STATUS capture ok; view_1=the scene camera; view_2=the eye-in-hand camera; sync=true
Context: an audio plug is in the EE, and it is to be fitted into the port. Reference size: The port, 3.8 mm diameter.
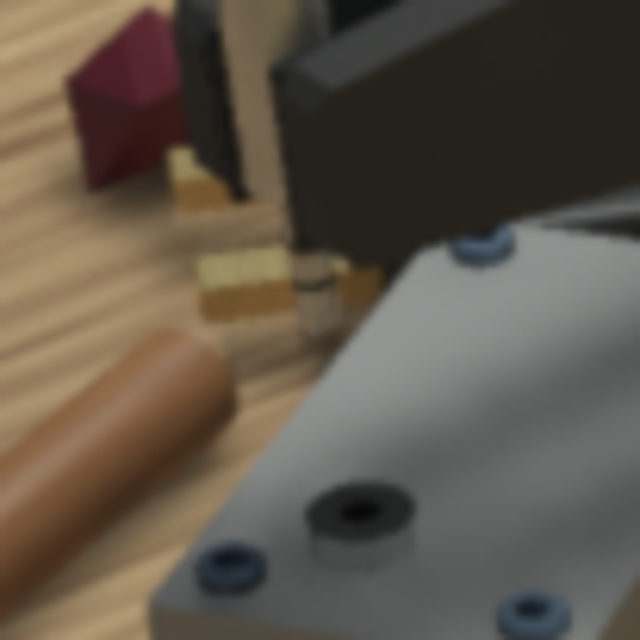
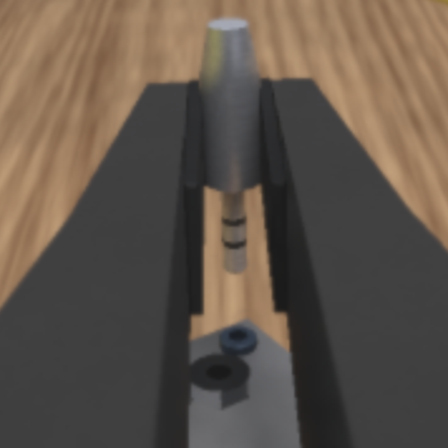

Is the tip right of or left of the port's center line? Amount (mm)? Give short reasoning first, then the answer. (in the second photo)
Tip at (235, 269), port at (218, 372)
Gap along the axis ≈ 17.2 mm
Pushed straight in, it lands at (238, 370)
Its miss has a component of 19.3 px right
Scale that way ≈ 6.71 px/mm
Offset = 19.3 / 6.71 = 2.9 mm
Final answer: 2.9 mm right
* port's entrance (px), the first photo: (360, 511)
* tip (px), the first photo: (320, 324)
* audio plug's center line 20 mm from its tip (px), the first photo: (288, 115)
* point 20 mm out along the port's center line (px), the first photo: (339, 307)
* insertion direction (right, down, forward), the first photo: [0.07, 0.84, 0.54]
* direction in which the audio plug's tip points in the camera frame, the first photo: [0.11, 0.82, 0.56]
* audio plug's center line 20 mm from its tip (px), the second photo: (231, 140)
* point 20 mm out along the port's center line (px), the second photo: (214, 254)
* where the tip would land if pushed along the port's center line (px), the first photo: (338, 499)
